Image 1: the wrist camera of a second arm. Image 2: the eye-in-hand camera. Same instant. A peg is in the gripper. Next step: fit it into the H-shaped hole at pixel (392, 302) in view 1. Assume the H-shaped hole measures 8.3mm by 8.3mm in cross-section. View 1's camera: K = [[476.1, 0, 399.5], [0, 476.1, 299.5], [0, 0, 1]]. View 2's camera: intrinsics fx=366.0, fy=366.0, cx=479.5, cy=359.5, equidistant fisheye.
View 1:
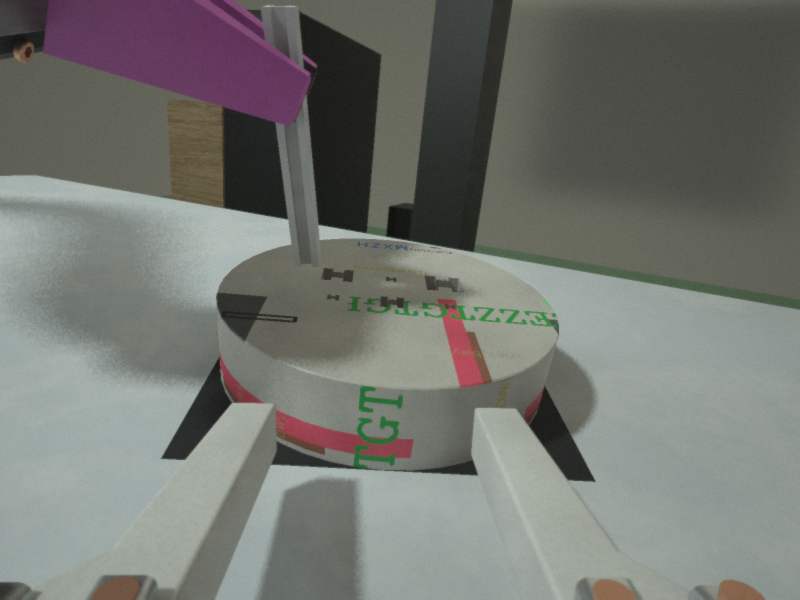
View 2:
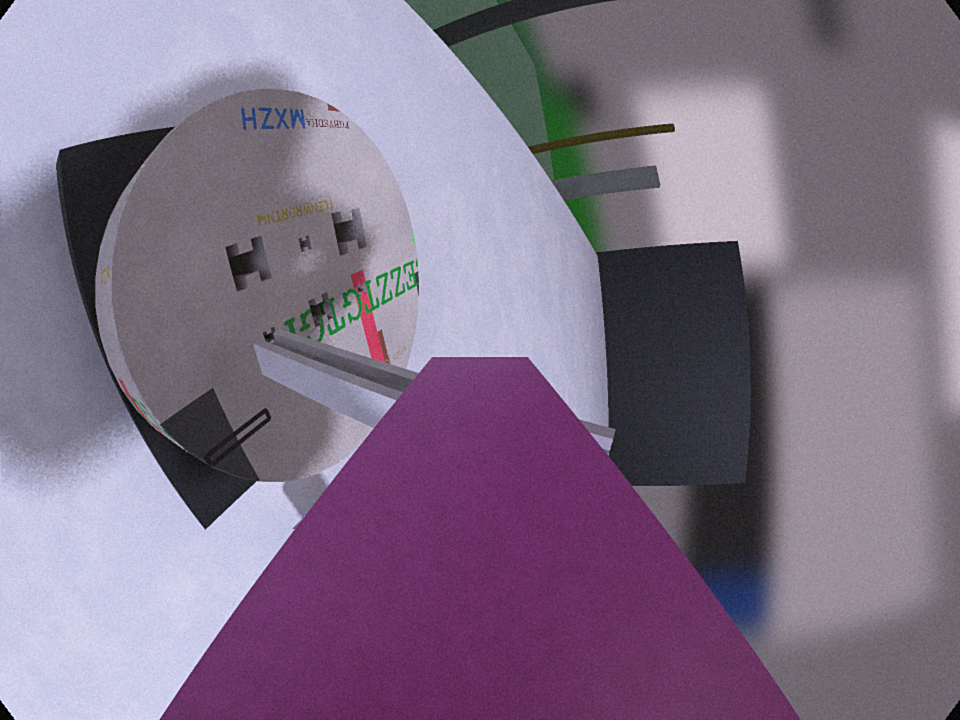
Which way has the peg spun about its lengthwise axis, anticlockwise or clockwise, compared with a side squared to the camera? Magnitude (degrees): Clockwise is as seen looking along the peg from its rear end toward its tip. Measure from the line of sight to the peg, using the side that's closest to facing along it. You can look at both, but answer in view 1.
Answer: clockwise, 10°

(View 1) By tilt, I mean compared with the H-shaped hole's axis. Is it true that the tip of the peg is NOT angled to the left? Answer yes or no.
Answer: yes

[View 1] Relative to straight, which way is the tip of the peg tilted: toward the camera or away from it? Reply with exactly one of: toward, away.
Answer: away

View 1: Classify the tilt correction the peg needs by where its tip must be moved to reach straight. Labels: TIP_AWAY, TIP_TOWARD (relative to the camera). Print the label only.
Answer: TIP_TOWARD

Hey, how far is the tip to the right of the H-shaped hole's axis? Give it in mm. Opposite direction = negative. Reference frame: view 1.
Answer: -29.1

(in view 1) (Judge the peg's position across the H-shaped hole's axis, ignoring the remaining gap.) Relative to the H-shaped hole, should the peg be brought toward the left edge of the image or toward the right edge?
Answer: It should be brought toward the right edge.
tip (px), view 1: (308, 261)
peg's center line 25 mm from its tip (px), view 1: (299, 187)
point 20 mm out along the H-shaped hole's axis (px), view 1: (398, 247)
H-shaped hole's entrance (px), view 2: (321, 309)
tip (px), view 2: (271, 351)
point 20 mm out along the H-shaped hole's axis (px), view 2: (371, 307)
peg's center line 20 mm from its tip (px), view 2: (325, 373)
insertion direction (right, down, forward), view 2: [-0.92, -0.05, 0.39]
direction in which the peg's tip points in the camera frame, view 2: [-0.89, -0.23, 0.40]
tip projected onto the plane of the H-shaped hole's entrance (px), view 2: (245, 349)
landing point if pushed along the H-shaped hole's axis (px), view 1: (307, 294)

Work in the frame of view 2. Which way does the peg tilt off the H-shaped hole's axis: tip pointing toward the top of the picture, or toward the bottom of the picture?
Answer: up

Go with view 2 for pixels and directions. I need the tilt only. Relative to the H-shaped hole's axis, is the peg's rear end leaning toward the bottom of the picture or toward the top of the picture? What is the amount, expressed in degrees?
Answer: down, 10°

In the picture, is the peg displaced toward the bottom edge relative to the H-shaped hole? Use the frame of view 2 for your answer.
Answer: Yes

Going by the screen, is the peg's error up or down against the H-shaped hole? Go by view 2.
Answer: The error is down on the screen.
